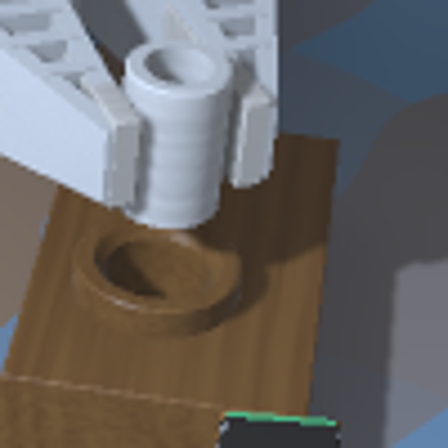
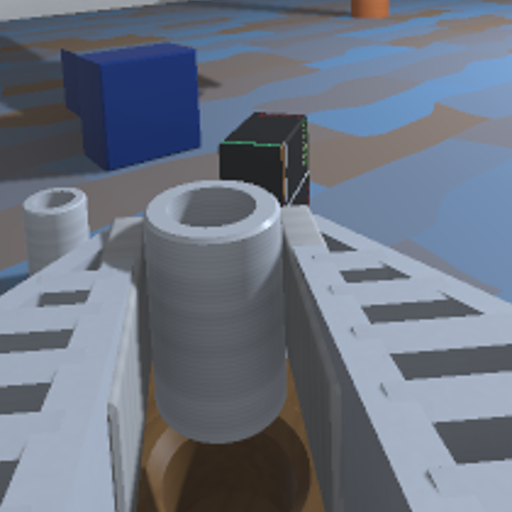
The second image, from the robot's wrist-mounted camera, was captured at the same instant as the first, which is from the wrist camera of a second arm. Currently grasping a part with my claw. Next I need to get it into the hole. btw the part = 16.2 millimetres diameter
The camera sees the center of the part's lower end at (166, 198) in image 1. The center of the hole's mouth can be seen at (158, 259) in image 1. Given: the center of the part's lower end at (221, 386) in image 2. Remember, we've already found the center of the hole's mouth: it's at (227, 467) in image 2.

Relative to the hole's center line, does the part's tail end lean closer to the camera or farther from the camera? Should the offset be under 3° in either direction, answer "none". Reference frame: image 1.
none

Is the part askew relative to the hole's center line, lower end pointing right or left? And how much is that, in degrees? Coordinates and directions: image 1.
0.0°
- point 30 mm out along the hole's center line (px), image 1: (175, 95)
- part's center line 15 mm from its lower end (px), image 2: (215, 273)
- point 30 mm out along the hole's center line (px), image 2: (215, 244)
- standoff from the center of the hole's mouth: 11 mm
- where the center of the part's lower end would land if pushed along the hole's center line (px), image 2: (225, 468)
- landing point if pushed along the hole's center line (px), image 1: (159, 258)
